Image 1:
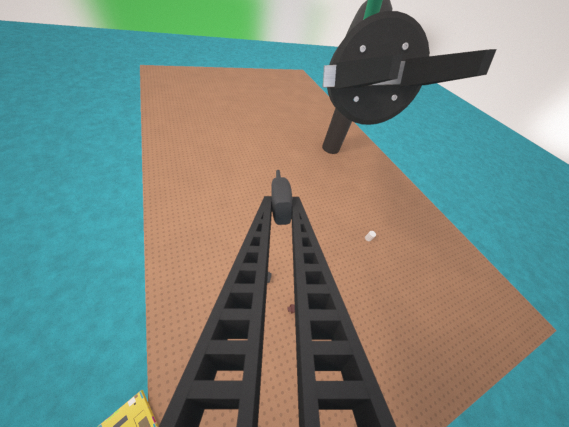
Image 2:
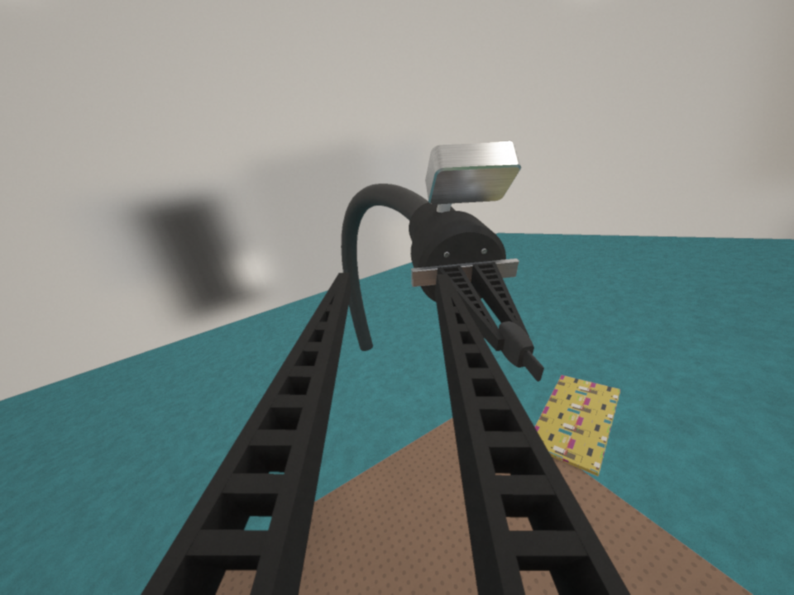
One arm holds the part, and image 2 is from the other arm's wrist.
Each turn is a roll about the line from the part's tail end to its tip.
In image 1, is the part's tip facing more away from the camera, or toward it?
Away

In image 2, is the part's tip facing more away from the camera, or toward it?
Toward
